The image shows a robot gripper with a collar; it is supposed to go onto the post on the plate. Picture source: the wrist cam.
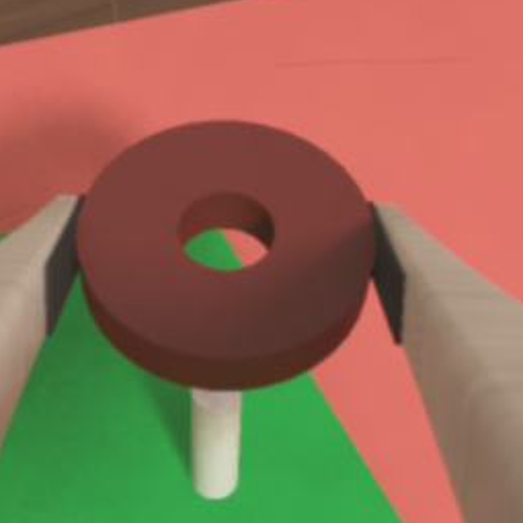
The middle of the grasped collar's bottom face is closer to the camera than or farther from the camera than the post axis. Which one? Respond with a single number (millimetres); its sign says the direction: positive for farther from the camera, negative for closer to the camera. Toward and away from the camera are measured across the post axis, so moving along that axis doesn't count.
-0.6

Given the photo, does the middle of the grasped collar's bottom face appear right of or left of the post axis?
Right

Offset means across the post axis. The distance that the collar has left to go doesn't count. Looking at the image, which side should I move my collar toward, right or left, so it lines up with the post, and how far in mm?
Left, 0.9 mm

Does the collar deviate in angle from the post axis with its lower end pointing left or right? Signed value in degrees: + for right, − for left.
-1

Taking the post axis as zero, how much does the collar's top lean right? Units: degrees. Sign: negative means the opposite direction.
1

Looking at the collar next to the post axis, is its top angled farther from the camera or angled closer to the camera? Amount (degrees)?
Closer, 6°
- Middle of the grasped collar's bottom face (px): (224, 266)
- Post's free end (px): (216, 390)
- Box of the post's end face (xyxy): [191, 370, 241, 411]
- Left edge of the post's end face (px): (191, 389)
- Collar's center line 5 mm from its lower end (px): (225, 245)
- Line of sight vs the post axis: 36°
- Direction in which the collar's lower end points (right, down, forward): [-0.03, 0.65, 0.76]
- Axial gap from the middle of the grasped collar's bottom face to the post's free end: 31.3 mm
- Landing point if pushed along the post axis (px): (221, 393)
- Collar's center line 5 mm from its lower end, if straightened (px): (225, 243)
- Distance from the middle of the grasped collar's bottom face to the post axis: 1.0 mm
